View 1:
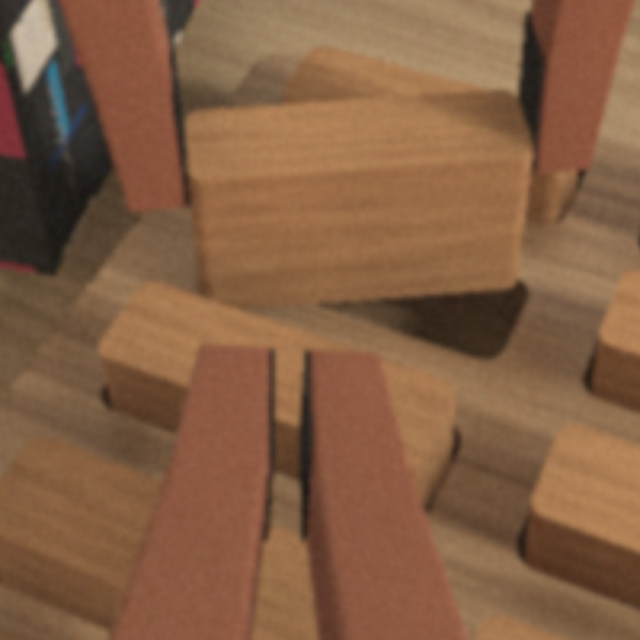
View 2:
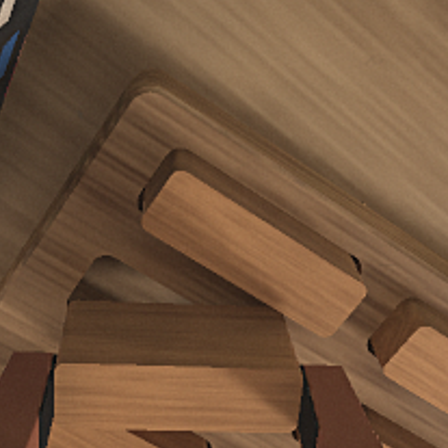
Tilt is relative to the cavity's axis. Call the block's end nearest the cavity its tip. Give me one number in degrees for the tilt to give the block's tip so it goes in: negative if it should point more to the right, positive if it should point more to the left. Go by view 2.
-2°
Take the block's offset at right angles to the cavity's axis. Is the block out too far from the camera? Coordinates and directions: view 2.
No
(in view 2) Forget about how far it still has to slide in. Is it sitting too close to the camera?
Yes
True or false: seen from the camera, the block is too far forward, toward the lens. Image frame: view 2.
True
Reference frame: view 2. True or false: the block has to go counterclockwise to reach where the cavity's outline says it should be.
False.
